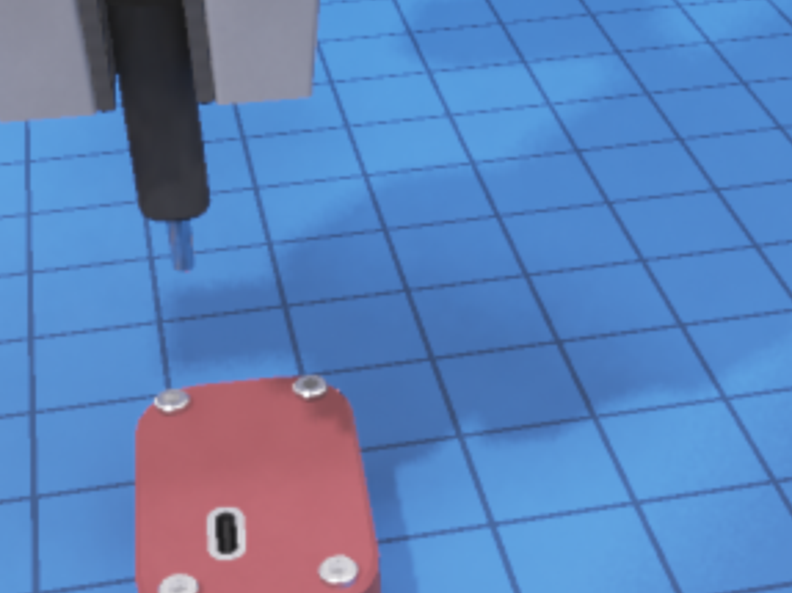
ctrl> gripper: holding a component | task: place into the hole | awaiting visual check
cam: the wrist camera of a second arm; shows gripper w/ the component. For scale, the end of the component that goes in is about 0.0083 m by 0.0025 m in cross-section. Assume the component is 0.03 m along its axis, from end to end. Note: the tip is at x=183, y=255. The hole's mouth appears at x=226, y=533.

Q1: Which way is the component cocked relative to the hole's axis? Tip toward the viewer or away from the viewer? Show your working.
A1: If it were straight, the component would be seen about 60° from end-on
It's seen about 63° from end-on
Its top leans 63 - 60 = 3° away from the viewer, so its tip points toward the viewer
Final answer: Toward

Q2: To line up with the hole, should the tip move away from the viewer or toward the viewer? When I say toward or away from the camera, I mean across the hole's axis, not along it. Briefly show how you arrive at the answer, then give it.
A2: Tip at x=183, y=255, hole at x=226, y=533
Gap along the axis ≈ 39.0 mm
Pushed straight in, it lands at x=224, y=518
Its miss has a component of 15.1 px away from the viewer
Scale that way ≈ 4.95 px/mm
Offset = 15.1 / 4.95 = 3.1 mm
Final answer: Toward

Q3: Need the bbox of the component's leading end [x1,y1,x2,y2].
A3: [171, 238, 195, 273]

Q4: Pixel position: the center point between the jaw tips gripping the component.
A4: x=153, y=53

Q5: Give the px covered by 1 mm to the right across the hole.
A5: 7.8

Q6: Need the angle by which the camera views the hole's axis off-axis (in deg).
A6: 50°

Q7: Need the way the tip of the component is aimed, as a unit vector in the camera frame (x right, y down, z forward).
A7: [0.01, 0.76, 0.65]

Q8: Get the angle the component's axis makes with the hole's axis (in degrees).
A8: 3°
